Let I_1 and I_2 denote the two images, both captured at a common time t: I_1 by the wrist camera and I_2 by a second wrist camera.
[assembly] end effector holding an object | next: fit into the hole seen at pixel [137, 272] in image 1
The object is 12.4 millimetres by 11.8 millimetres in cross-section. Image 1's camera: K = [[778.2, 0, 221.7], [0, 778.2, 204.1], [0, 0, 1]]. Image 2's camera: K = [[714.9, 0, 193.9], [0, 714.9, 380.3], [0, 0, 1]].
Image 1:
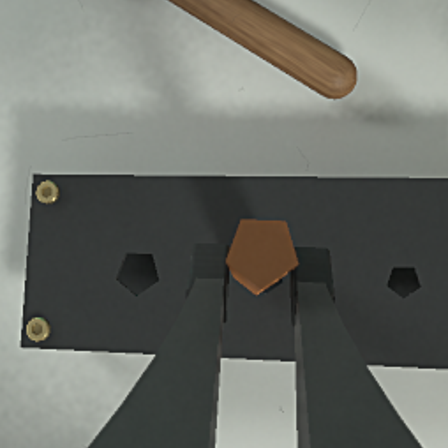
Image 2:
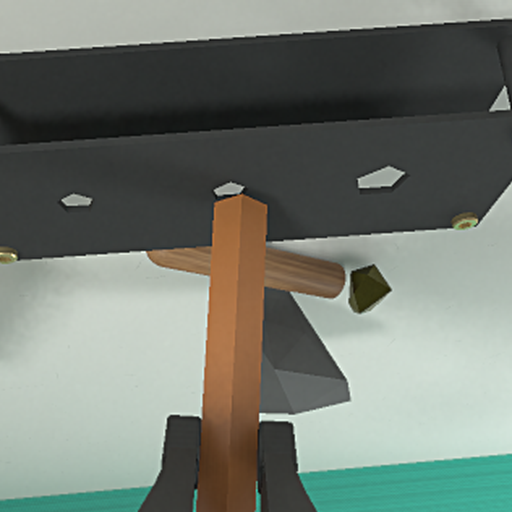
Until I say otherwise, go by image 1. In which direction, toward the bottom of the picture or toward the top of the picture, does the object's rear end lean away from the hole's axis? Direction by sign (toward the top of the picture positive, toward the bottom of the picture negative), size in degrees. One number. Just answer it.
-1
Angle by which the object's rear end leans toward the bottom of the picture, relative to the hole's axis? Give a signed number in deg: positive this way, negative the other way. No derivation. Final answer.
+1
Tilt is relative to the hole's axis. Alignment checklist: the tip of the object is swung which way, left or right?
left
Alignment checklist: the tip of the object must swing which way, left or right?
right
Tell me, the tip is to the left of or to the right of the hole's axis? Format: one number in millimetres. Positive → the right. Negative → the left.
+34.2
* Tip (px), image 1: (256, 270)
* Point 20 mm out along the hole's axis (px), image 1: (116, 268)
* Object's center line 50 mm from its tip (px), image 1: (259, 260)
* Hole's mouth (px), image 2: (381, 181)
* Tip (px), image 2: (240, 208)
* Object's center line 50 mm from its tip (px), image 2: (230, 412)
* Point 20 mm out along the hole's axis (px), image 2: (394, 258)
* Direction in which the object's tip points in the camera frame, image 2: [0.06, -0.96, 0.27]
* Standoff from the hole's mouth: 3.6 mm
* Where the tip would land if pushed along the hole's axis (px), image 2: (238, 195)
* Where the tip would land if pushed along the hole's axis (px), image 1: (258, 271)
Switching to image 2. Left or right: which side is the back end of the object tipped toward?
Left
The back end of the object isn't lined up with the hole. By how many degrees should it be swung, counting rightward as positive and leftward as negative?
+8°
